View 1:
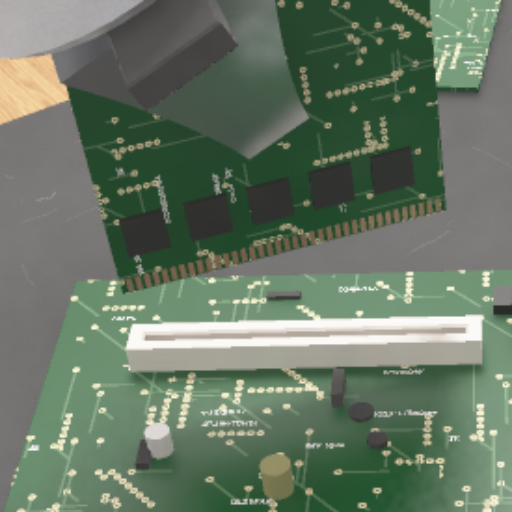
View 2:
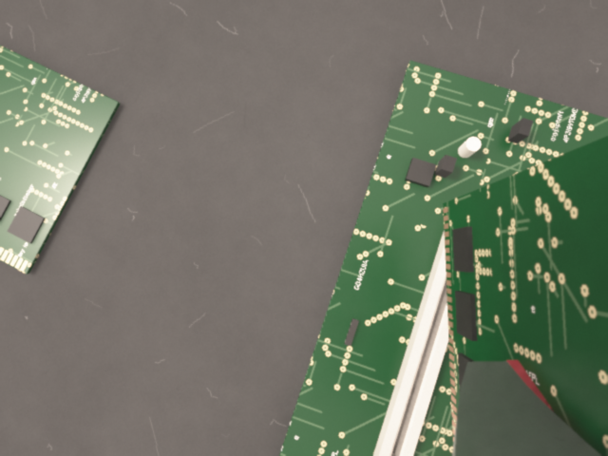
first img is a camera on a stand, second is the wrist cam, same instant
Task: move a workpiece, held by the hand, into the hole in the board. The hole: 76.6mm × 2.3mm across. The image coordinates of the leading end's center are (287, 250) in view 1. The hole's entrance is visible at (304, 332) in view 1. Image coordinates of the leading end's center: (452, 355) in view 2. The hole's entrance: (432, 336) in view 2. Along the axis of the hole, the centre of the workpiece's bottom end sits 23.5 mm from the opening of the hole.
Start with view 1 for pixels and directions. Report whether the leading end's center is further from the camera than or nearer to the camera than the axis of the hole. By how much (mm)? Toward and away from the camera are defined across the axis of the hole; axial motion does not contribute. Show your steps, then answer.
View 1: leading end at (287, 250), hole at (304, 332)
View 2: leading end at (452, 355), hole at (432, 336)
Let g be the gap along the axis, d the offset away from view 1's camera, and s the offset to the right in view 1
s ≈ -1.4 mm
In view 1 it looks 18.9 mm out along the axis: 0.79 g + 0.62 d = 18.9
In view 2 it looks 6.1 mm out along the axis: 0.27 g - 0.89 d - 0.37 s = 6.1
Solving: g = 23.3 mm, d = 0.8 mm
Final answer: Further, 0.8 mm
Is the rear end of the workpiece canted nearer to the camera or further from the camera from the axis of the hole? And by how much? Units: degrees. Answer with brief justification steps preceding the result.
Leading end at (287, 250)
20 mm back along its center line: (274, 176)
If it were straight, that would be at (276, 174)
The difference has a component of 1.6 px nearer to the camera
At about 2.51 px/mm, that's 1.6 / 2.51 = 0.6 mm
Its rear end leans asin(0.6 / 20) = 2° that way, so its leading end points further from the camera
Final answer: Nearer, 2°
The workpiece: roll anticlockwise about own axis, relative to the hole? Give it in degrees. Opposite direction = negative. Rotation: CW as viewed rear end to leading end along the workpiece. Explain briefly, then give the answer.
Across its leading end, its midline runs from (129, 291) to (438, 210)
Matched to the hole, that would run from (128, 256) to (447, 242)
So it's rolled about 20° anticlockwise
Final answer: +20
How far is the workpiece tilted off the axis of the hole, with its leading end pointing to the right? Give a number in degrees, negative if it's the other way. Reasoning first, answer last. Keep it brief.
Leading end at (287, 250)
20 mm back along its center line: (274, 176)
If it were straight, that would be at (276, 174)
The difference has a component of 2.5 px to the left
At about 4.62 px/mm, that's 2.5 / 4.62 = 0.5 mm
Its rear end leans asin(0.5 / 20) = 1° that way, so its leading end points to the right
Final answer: +1
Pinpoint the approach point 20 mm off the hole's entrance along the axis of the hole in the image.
(295, 263)
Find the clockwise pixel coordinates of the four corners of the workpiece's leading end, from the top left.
(129, 288), (437, 208), (439, 212), (130, 293)
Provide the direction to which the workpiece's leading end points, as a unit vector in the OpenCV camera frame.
[0.07, 0.71, 0.71]
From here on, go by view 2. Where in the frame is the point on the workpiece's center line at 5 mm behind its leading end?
(458, 360)
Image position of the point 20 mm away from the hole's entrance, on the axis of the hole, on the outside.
(451, 347)
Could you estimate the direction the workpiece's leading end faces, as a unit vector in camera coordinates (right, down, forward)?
[0.03, 0.06, 1.00]
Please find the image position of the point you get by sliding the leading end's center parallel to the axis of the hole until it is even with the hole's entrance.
(429, 340)
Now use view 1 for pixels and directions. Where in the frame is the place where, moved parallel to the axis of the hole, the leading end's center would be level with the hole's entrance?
(298, 331)
